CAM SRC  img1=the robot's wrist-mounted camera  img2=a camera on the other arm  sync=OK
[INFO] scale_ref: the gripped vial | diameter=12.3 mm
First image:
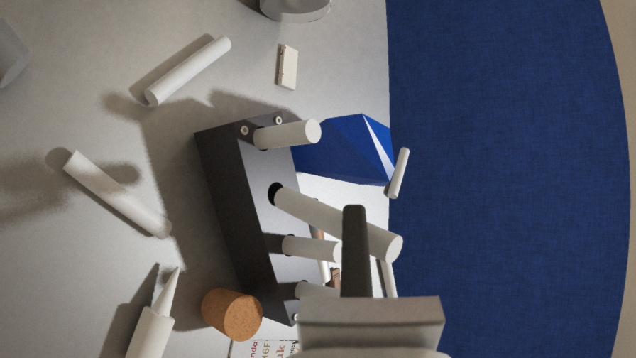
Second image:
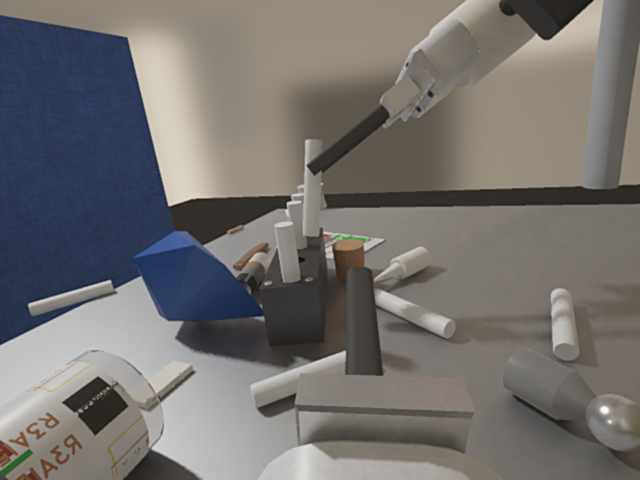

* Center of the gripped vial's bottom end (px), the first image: (282, 197)
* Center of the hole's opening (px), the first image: (276, 194)
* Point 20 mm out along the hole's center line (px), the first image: (301, 194)
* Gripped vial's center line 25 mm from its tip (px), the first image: (315, 213)
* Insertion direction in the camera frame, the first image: [-0.77, 0.02, 0.64]
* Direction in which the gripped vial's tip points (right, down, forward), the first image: [-0.71, -0.27, 0.65]
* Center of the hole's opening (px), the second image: (296, 260)
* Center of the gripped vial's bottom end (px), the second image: (310, 236)
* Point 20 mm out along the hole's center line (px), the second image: (292, 235)
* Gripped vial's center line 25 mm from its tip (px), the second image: (312, 202)
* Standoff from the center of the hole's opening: 1.94 cm
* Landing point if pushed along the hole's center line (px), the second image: (314, 260)
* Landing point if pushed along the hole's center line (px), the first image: (258, 196)
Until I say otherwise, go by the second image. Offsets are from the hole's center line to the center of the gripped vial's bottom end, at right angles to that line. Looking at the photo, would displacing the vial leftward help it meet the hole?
Yes
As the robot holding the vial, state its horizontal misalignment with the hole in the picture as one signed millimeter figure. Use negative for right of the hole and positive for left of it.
-13.3 mm
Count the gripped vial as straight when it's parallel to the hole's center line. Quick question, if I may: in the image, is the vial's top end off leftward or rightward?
It is off 9.6° rightward.
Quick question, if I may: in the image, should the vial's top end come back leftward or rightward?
It should come back 9.6° leftward.
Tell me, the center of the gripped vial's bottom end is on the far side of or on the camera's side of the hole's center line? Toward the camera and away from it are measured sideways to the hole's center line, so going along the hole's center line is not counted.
Camera's side
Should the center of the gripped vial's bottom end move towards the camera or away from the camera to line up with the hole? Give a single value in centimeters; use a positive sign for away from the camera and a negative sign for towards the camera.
0.51
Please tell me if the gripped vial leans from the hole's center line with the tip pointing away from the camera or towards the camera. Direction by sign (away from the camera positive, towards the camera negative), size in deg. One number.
-14.2
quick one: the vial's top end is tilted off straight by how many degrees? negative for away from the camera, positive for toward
-14.2°
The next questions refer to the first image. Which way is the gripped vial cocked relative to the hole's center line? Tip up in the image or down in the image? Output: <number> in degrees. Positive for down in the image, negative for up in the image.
-17.0
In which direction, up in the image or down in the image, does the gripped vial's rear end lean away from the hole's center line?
Down
